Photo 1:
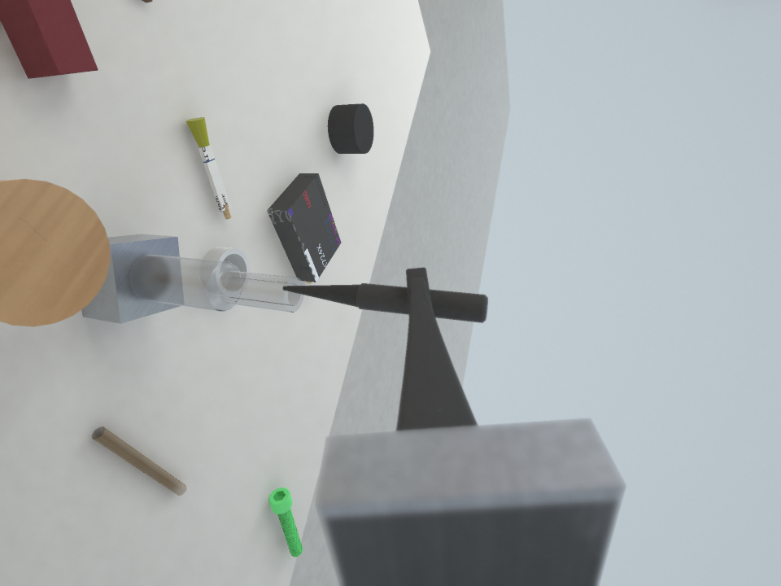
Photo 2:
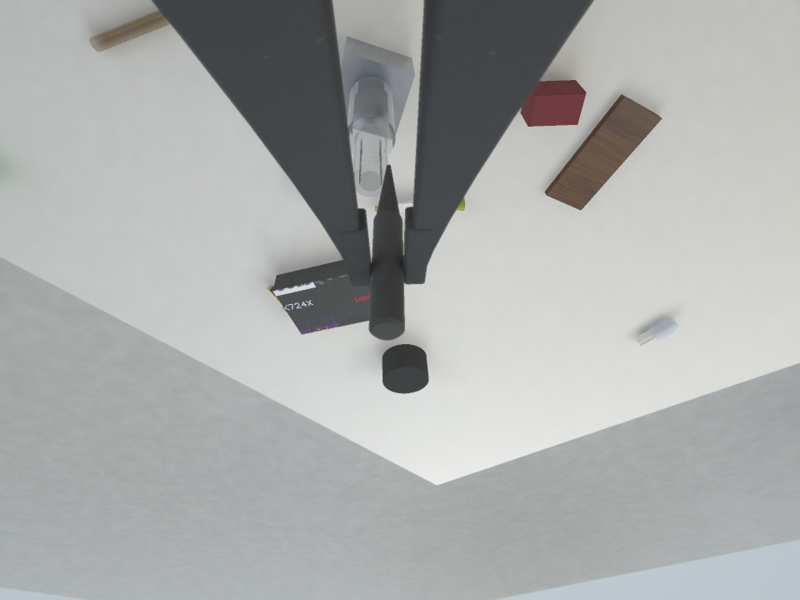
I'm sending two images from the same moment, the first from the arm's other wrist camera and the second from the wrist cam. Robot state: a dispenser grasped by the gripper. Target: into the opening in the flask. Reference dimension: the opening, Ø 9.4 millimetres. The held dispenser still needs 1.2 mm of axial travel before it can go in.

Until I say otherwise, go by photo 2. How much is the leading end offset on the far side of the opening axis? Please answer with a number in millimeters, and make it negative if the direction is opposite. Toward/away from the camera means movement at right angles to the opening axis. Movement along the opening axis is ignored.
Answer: -7

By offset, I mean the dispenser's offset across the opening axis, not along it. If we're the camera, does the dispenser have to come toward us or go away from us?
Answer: away from us
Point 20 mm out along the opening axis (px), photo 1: (335,299)
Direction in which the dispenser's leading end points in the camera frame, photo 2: [-0.01, -0.76, 0.65]

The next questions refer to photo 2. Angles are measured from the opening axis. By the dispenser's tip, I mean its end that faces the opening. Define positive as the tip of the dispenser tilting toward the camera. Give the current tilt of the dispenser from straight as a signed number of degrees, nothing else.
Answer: 4

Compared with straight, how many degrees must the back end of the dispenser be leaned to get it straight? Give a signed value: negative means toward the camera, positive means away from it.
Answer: -4°
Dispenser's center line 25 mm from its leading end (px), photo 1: (340,293)
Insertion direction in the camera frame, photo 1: [-0.93, -0.10, 0.36]
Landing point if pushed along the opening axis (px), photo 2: (388,164)
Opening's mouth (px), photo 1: (294,294)
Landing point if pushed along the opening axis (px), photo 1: (281,287)
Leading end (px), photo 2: (388,166)
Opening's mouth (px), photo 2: (370,181)
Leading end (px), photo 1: (283,288)
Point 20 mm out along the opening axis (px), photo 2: (370,209)

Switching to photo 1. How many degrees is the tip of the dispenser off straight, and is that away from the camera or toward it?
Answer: 4°, toward the camera

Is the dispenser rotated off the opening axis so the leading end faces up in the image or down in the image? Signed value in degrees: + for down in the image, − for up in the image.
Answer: 1
